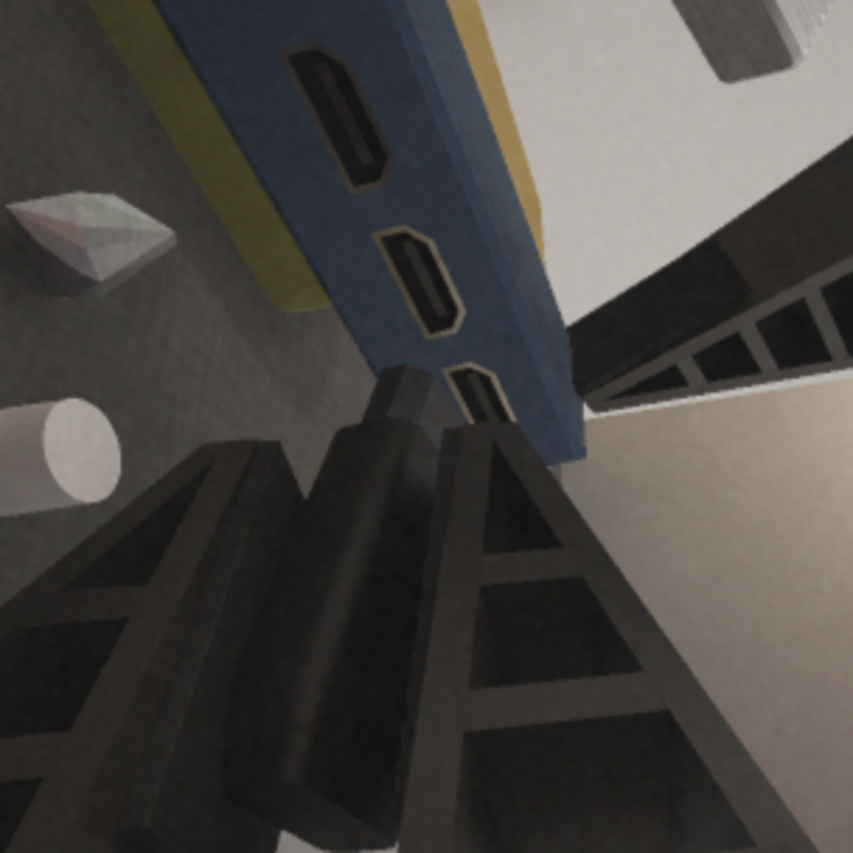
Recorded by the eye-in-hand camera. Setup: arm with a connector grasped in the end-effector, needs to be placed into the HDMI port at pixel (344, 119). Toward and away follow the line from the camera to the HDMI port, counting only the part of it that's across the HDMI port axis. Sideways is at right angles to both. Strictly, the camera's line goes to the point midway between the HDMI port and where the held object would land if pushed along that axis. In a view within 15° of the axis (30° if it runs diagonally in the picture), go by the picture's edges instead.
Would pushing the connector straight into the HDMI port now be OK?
No. Tilt the connector's back end 5 deg to the right and 7 deg toward the viewer, pivoting on its tip. Roll it 6 deg clockwise, as seen from its back end. Move the connector 16 mm to the left and 14 mm toward the viewer. Then guide it straight in.
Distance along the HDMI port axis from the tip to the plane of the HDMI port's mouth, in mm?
28 mm
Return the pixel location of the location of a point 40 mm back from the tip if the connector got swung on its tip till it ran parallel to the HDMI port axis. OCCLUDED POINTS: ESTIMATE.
(384, 799)
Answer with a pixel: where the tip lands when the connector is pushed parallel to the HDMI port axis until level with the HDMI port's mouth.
(459, 271)
